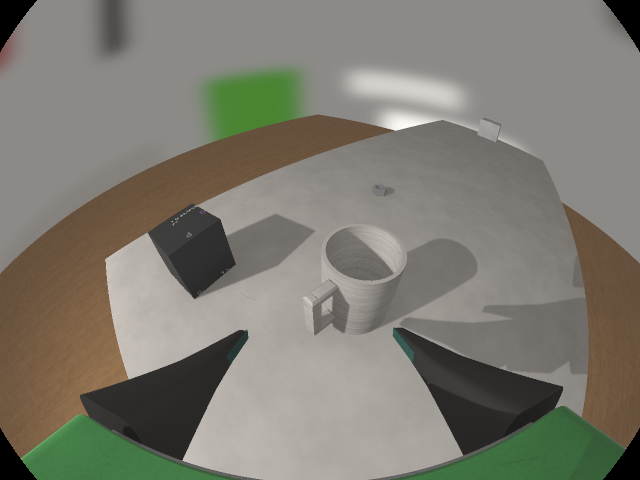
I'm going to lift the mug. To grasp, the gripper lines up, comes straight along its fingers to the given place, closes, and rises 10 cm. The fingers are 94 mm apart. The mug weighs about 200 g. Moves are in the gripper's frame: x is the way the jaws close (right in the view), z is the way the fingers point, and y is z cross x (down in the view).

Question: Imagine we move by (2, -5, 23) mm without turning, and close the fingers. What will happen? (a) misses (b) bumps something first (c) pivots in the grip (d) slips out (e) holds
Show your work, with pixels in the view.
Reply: Open fingertips: (259, 315) and (386, 313)
Their height above the table: 76 mm
Way in: clear.
Between the pads: nothing. They close 12 mm short of it.
Answer: a

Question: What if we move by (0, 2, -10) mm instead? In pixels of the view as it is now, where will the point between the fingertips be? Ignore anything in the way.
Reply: (320, 345)
